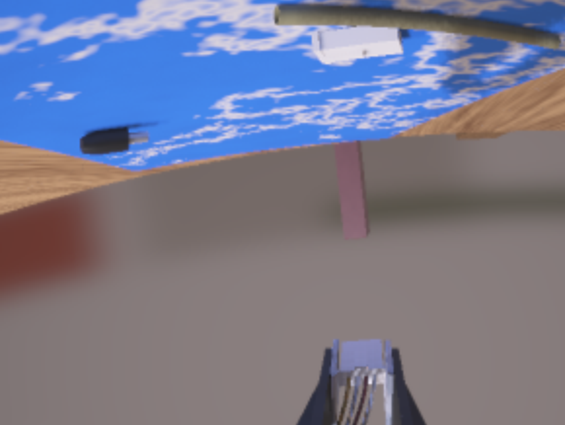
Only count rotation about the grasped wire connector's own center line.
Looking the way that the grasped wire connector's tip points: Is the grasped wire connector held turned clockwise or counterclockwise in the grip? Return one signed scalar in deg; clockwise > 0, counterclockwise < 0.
-5.9

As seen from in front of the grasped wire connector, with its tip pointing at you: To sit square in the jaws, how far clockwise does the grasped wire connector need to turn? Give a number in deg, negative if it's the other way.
-5.9

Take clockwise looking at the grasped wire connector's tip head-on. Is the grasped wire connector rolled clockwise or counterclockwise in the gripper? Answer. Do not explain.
clockwise
